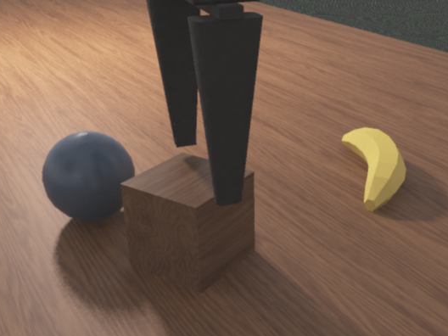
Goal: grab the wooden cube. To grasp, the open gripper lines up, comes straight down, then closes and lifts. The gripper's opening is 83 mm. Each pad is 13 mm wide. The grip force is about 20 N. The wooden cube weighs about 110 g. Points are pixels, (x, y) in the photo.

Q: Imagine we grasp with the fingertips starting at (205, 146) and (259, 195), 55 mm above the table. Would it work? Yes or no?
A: No
